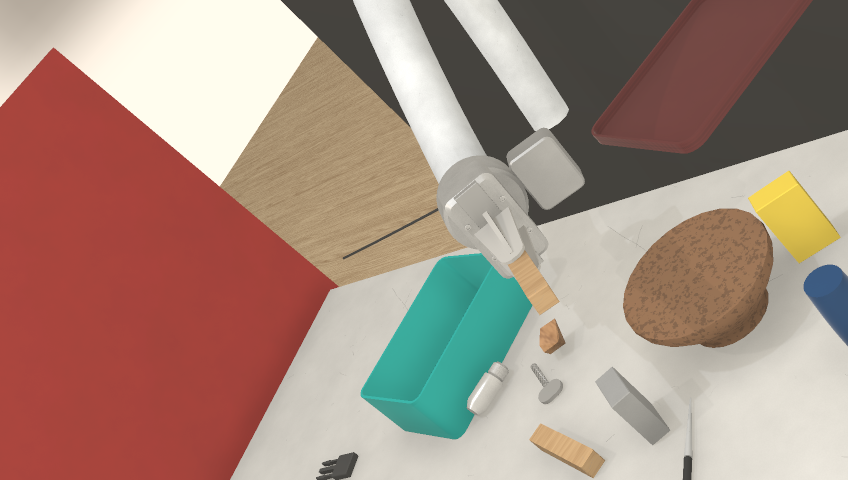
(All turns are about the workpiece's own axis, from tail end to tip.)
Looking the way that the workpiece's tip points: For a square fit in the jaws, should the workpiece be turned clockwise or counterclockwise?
clockwise
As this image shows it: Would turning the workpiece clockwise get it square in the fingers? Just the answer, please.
no
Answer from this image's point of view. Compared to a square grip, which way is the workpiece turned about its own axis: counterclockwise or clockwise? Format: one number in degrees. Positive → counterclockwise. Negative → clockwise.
-6
